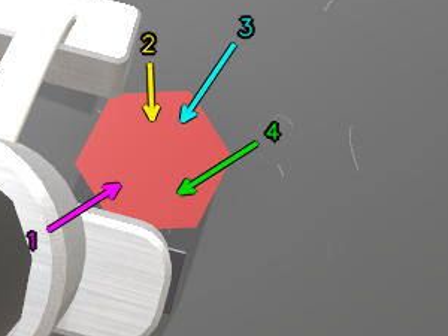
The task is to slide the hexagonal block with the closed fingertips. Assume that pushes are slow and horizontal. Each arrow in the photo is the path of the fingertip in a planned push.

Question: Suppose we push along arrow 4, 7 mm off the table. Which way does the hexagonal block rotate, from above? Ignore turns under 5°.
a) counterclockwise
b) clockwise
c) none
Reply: b
